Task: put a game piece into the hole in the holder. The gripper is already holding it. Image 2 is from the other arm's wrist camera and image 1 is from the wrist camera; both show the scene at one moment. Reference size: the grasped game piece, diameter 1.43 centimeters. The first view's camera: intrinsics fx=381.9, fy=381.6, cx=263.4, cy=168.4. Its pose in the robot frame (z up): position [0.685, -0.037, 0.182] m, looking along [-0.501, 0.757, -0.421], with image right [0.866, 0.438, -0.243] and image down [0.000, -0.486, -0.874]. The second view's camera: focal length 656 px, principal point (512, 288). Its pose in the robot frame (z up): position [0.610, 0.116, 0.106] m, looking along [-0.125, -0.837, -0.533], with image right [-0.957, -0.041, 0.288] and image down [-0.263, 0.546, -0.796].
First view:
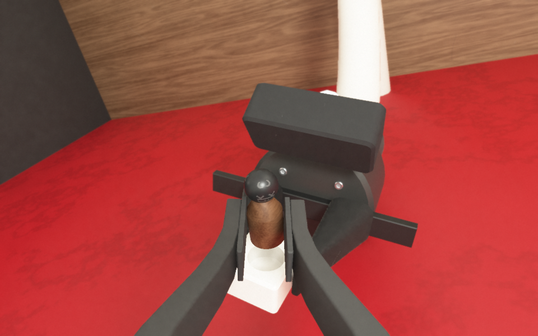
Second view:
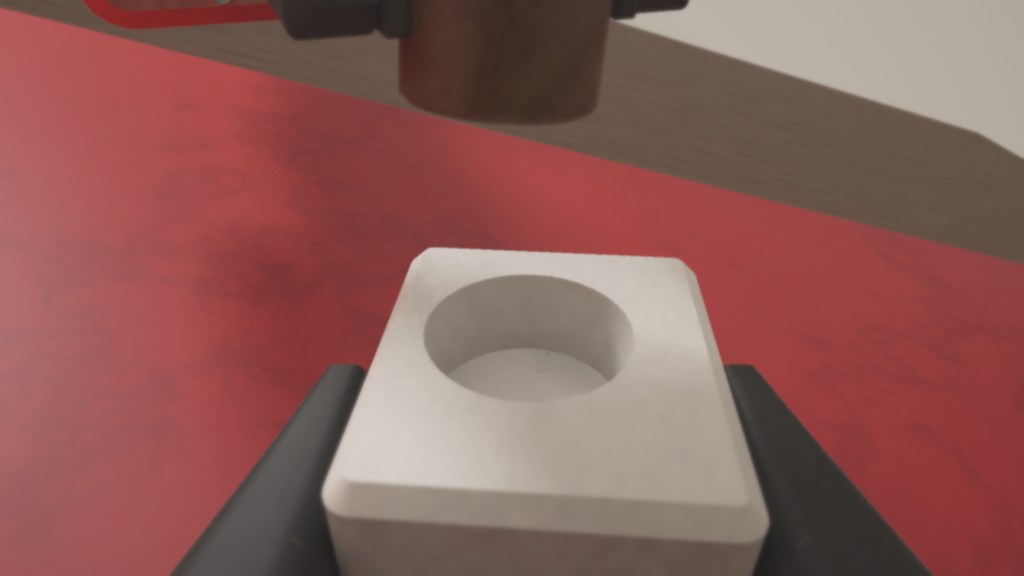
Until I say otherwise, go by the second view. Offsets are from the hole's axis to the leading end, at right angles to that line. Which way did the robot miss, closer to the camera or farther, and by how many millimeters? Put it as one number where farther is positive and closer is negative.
+4.7 mm
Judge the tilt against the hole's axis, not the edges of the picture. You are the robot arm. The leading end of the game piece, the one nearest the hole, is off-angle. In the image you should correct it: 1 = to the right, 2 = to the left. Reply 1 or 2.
1
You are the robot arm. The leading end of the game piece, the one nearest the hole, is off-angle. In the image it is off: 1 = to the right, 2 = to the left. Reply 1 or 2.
2
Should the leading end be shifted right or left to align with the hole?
Right
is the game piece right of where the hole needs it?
no
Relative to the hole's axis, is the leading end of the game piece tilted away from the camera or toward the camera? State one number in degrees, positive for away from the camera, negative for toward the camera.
-5
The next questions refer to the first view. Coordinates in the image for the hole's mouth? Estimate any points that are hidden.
(266, 256)
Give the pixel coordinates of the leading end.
(267, 236)
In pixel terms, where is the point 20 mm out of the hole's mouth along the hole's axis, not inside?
(266, 222)
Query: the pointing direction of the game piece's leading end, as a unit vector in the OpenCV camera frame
[0.09, 0.80, 0.59]
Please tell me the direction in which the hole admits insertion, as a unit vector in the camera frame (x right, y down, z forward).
[-0.01, 0.84, 0.54]
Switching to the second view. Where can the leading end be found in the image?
(498, 101)
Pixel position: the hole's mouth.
(528, 329)
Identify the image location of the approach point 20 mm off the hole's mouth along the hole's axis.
(535, 79)
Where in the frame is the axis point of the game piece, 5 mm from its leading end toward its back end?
(503, 28)
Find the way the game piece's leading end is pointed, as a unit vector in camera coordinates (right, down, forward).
[-0.08, 0.88, 0.47]
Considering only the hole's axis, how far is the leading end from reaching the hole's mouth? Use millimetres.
17.1 mm
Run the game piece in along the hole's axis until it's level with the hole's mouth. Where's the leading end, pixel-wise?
(499, 296)
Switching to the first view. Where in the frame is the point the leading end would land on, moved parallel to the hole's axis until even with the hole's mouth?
(267, 265)
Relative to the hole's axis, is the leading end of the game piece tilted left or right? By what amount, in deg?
6° right
